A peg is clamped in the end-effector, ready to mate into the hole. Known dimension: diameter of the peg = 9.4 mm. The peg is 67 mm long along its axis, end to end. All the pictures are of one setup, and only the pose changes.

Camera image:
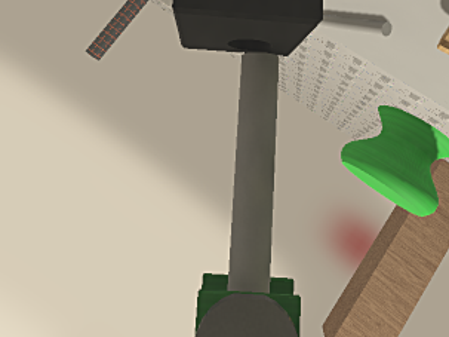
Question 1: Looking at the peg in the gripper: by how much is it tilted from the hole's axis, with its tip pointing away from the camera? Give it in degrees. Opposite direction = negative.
0
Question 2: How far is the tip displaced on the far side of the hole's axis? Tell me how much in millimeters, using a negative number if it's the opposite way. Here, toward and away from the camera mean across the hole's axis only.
4.6
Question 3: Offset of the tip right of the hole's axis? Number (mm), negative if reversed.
2.8
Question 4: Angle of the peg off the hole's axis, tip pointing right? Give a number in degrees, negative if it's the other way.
0

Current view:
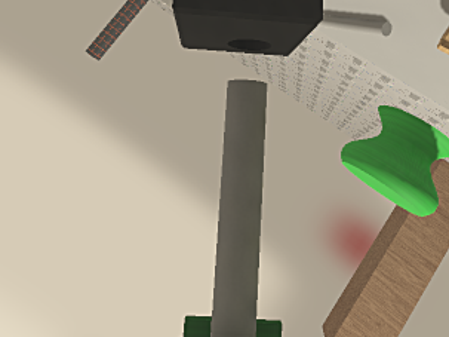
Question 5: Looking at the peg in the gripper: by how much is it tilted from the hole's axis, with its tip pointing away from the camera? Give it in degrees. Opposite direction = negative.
0
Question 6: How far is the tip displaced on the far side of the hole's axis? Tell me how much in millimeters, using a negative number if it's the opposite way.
0.0
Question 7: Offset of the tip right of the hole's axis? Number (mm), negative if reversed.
0.0
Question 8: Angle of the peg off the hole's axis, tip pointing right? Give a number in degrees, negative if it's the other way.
0

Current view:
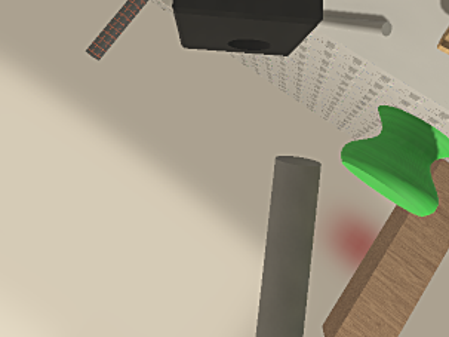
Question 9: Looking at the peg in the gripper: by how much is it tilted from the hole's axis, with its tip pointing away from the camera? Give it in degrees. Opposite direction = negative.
-9
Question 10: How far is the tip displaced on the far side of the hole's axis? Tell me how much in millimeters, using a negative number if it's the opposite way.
-8.0
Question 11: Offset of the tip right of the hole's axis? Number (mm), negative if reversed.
11.8
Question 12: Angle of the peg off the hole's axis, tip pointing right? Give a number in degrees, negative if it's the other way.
4

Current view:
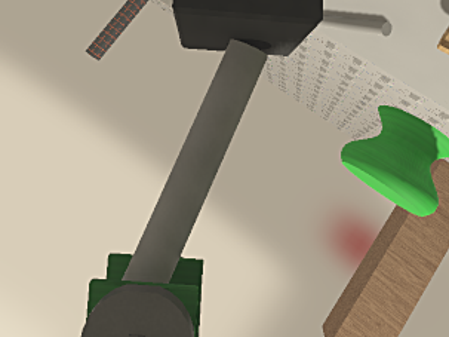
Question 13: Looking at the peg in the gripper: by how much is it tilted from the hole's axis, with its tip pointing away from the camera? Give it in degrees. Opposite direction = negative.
-5
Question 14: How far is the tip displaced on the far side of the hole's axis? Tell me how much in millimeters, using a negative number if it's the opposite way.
-4.2
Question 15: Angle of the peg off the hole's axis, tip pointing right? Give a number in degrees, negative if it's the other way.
21

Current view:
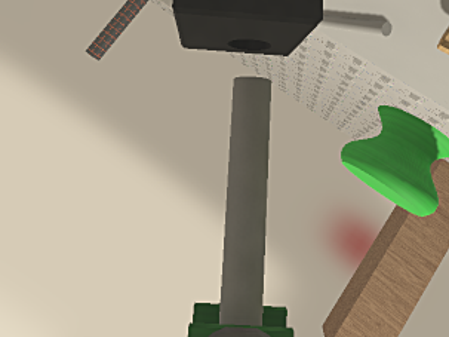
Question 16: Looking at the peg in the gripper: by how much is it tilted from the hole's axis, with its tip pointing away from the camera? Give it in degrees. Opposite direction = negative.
1
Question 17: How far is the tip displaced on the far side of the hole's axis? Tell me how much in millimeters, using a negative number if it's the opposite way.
4.3
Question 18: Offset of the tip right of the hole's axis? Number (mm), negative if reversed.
1.2
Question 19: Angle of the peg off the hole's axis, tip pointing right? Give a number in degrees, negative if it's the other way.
0

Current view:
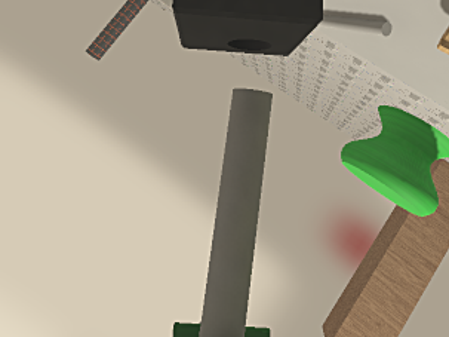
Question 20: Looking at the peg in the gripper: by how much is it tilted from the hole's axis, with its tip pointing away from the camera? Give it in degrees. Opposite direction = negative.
-1
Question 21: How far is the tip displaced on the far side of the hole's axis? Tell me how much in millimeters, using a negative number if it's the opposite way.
0.1
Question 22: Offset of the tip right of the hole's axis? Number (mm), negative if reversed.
1.4
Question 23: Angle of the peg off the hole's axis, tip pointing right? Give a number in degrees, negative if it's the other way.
4
